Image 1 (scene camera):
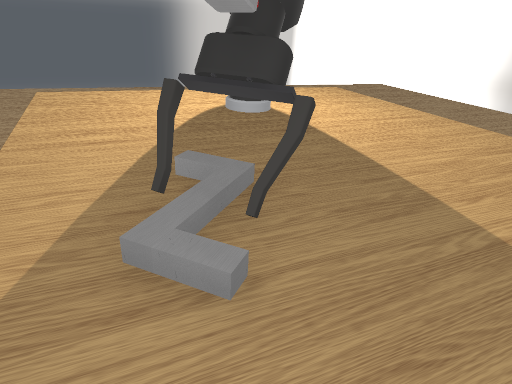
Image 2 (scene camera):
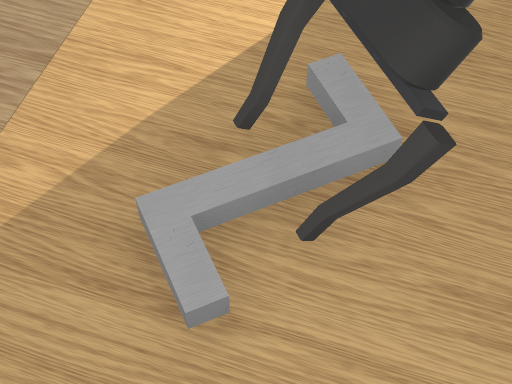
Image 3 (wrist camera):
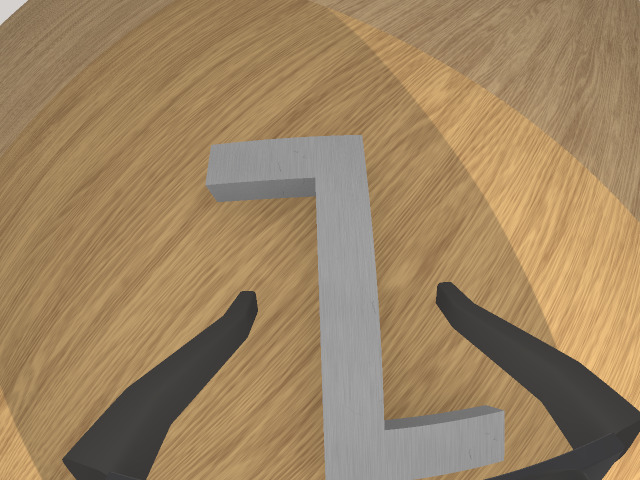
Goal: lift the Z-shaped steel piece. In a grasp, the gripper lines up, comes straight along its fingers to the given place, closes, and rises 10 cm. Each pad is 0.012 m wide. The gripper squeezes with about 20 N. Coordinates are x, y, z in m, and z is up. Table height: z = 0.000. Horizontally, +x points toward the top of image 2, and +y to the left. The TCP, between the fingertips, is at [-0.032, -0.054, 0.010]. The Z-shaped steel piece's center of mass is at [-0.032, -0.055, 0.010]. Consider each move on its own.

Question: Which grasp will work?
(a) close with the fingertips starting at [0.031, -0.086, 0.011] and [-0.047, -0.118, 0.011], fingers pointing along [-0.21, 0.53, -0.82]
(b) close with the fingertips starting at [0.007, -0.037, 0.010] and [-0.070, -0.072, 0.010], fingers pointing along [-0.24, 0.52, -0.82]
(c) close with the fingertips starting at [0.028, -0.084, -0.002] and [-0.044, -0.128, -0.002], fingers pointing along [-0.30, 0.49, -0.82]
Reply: (b)

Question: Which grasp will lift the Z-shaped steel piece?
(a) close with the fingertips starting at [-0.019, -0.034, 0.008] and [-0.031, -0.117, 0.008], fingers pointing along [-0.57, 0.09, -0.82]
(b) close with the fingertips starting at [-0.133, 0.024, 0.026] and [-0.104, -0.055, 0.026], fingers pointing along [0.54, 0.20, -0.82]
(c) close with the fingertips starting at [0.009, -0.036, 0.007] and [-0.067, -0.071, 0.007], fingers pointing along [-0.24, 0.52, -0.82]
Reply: (c)

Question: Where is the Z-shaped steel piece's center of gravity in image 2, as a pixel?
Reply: [272, 176]

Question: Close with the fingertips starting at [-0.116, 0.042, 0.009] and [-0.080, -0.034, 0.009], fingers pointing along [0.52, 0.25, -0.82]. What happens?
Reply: It swings in the fingers, since they grip too far from its center of mass.

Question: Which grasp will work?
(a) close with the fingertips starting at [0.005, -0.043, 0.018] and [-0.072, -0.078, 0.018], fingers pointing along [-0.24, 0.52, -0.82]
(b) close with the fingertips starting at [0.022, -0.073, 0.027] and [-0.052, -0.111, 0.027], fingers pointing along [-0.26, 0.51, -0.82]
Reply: (a)

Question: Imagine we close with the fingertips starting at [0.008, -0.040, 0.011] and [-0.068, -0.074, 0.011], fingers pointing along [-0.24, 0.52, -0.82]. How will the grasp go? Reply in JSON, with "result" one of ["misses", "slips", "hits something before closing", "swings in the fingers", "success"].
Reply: {"result": "success"}

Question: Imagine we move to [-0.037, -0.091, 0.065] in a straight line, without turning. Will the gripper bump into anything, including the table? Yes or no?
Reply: No
